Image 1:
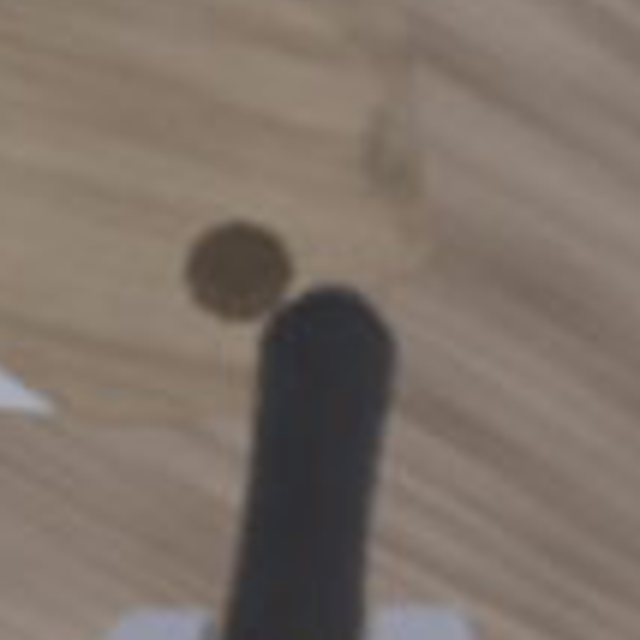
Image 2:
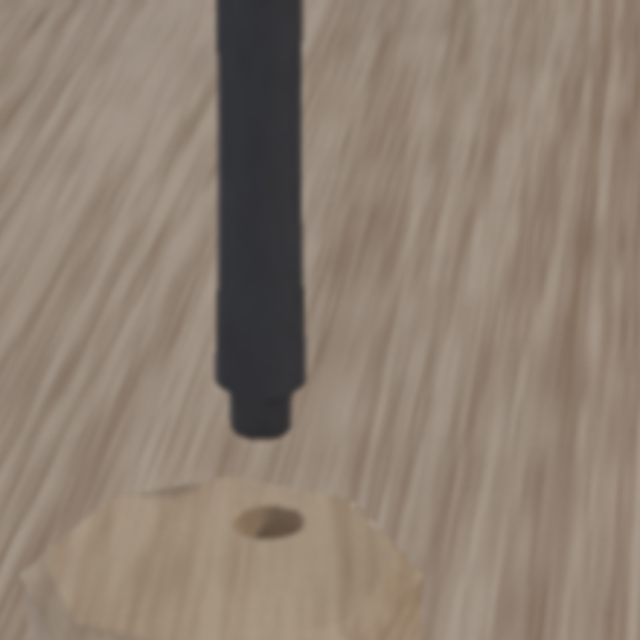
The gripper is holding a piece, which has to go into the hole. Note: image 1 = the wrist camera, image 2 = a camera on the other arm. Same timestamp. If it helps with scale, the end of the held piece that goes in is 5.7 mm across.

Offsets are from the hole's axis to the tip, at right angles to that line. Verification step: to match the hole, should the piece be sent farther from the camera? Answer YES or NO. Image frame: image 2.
NO
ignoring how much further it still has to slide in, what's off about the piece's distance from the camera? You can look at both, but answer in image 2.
it's too far
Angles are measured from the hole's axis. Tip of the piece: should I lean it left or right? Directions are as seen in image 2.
Right.
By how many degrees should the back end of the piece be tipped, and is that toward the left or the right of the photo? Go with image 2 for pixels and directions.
2°, toward the left.
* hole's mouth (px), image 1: [239, 273]
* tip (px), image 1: [331, 326]
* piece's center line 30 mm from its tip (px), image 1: [302, 553]
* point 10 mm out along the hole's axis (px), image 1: [242, 334]
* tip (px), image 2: [260, 426]
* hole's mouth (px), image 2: [268, 521]
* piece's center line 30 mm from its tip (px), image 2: [259, 69]
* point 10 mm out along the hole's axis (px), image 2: [265, 416]
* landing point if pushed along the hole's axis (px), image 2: [263, 494]
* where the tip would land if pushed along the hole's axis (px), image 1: [326, 285]
